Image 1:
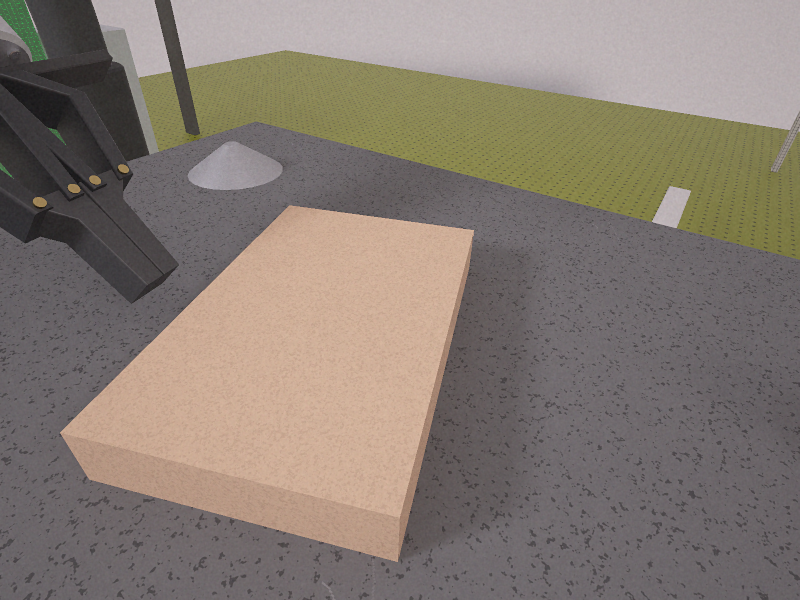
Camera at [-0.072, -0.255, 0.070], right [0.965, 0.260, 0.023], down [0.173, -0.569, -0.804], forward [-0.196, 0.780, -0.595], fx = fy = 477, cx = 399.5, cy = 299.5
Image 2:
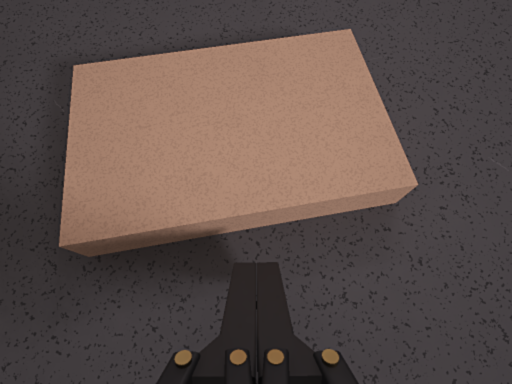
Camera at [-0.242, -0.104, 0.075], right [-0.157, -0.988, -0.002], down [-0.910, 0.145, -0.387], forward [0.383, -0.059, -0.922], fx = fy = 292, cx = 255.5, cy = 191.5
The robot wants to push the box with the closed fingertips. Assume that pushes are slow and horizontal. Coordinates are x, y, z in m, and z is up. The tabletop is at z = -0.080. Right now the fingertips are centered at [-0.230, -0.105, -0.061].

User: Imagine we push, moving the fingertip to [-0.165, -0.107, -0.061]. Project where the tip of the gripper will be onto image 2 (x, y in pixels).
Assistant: [240, 158]

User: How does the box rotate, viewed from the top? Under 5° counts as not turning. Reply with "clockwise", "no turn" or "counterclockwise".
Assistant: no turn

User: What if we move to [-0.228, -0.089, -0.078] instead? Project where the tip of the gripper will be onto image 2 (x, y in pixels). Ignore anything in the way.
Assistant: [223, 290]
